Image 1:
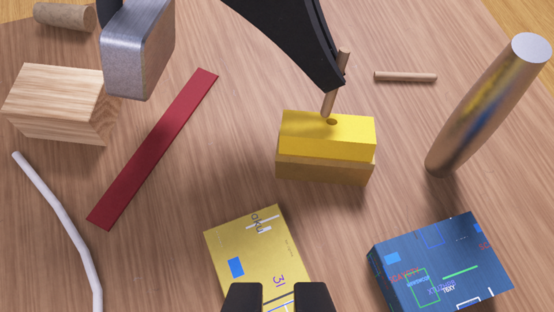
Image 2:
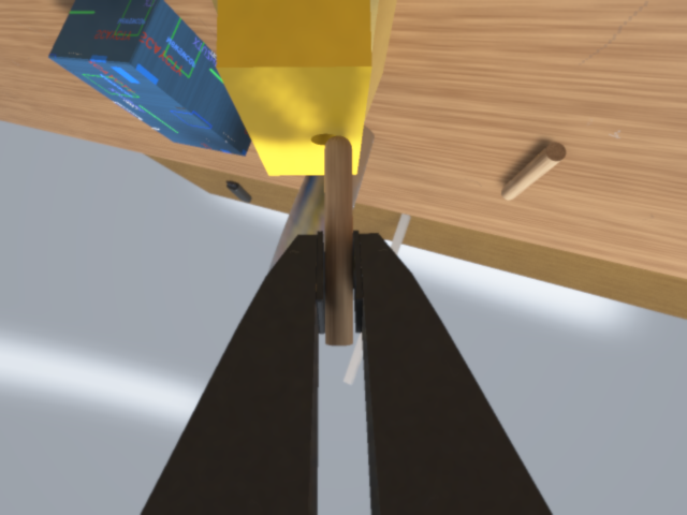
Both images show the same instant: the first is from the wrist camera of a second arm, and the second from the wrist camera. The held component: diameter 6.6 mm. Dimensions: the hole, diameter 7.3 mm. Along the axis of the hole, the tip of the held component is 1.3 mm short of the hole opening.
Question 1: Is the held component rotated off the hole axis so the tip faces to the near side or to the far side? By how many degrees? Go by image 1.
0 degrees

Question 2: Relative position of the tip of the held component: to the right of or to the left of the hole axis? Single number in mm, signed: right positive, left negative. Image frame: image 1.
-5.3

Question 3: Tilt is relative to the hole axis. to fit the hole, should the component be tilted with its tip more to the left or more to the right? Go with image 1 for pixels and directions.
right

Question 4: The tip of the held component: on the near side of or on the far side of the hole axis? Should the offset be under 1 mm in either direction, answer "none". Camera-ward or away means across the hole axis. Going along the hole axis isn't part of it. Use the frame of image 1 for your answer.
Far side

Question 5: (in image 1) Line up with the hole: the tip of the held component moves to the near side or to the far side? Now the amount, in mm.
Near side, 2.7 mm
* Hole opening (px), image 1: (331, 121)
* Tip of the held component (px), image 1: (324, 116)
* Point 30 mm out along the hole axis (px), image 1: (338, 81)
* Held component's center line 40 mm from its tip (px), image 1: (341, 62)
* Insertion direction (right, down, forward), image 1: [-0.03, 0.74, 0.68]
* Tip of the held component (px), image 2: (338, 136)
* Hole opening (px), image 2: (325, 139)
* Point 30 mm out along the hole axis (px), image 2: (327, 261)
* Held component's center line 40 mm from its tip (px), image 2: (339, 307)
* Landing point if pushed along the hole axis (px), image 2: (338, 131)
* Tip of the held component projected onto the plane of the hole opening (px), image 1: (323, 118)

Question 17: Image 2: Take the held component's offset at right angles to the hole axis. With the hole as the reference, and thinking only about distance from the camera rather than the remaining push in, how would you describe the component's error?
Closer to the camera than the target

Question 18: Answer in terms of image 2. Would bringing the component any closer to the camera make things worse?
Yes

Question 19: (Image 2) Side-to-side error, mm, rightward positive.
3.0 mm

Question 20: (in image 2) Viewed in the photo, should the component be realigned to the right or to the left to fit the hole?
Left
